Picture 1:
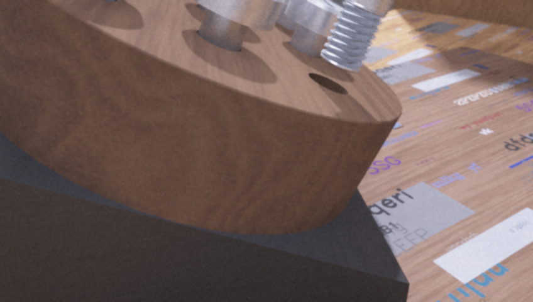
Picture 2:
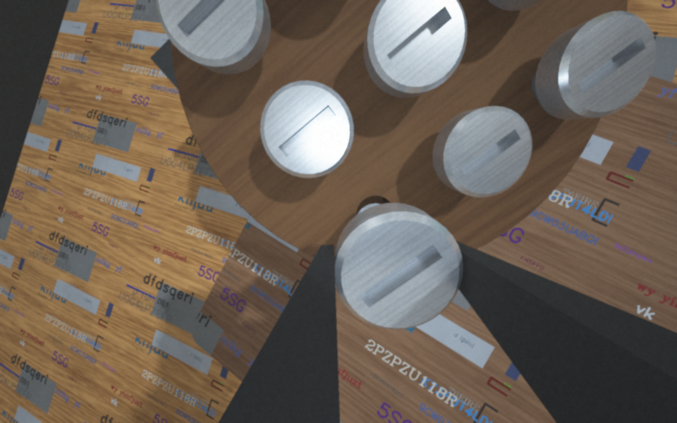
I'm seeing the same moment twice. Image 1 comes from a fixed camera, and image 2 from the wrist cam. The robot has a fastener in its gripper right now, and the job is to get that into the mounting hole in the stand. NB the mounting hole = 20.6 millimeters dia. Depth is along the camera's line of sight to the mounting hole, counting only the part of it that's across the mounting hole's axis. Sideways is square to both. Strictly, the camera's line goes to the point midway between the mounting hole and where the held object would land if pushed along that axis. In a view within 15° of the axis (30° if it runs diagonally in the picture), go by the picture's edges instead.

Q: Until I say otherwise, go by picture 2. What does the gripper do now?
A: Tilt the fastener's rear end 3° away from the camera, pivoting on its tip. Move the fastener 2.4 mm right. Then push it straight in.
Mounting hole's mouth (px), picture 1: (328, 83)
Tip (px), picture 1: (339, 63)
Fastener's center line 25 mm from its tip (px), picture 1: (363, 10)
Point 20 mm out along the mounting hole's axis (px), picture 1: (348, 44)
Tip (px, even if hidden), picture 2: (374, 221)
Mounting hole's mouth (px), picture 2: (375, 213)
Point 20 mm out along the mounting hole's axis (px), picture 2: (381, 225)
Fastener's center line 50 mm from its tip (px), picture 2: (393, 262)
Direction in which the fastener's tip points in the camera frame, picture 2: [0.01, -0.23, 0.97]
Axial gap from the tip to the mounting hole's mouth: 10.8 mm
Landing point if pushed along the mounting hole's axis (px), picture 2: (371, 215)
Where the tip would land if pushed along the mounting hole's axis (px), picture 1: (328, 84)
